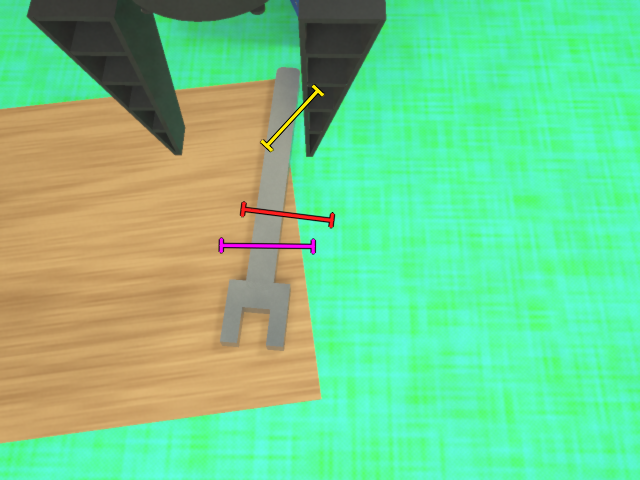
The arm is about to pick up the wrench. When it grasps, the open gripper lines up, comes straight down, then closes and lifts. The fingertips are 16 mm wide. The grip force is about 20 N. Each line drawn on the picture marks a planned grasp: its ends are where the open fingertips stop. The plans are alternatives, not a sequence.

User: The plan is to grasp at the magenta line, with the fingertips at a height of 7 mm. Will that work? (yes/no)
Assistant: yes

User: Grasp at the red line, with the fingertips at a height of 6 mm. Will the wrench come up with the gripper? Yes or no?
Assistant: Yes

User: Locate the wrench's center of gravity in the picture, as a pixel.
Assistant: [270, 207]
